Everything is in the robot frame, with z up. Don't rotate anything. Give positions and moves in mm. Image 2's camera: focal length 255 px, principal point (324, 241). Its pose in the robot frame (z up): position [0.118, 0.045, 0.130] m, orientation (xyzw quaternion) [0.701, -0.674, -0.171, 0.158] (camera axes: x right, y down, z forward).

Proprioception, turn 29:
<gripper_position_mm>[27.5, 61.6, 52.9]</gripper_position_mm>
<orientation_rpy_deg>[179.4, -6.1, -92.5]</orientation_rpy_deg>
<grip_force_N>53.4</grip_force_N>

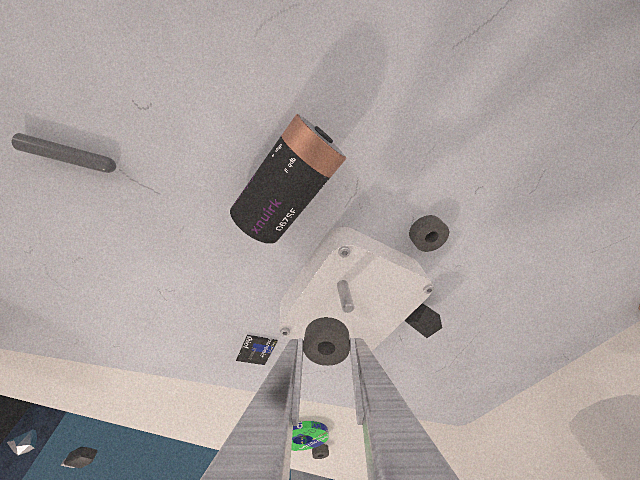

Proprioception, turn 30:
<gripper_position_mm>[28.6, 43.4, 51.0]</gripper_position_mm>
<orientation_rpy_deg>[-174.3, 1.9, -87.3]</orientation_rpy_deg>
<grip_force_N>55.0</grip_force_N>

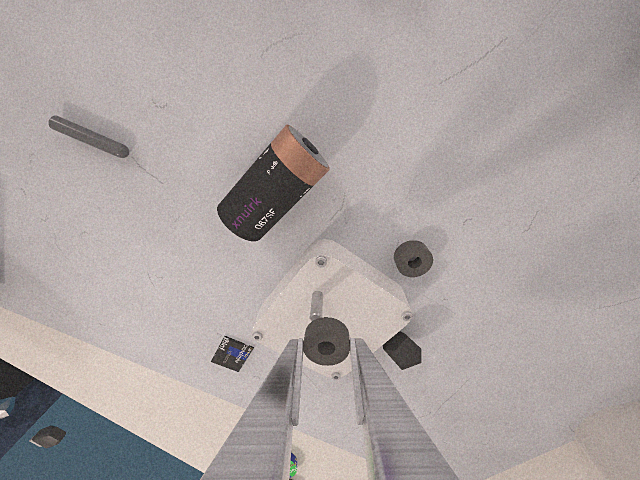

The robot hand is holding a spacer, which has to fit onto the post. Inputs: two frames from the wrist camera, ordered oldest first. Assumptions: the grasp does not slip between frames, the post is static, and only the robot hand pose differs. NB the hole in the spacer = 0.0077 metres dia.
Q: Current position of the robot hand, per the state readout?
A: [28.6, 43.4, 51.0]
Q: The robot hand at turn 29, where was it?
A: [27.5, 61.6, 52.9]
